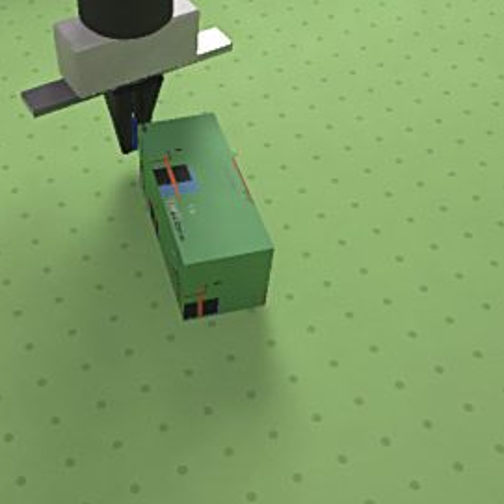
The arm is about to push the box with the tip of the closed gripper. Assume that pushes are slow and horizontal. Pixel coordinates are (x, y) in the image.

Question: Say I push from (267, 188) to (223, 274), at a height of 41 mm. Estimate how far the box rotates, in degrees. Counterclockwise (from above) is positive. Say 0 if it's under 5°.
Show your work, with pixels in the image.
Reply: In the image, it goes mostly down.
The center of mass is at (199, 212). Projected to the push's height, it's at (200, 192).
The push's line passes right of the center of mass.
Pushing down, right of the center of mass, turns it clockwise.
Answer: -24
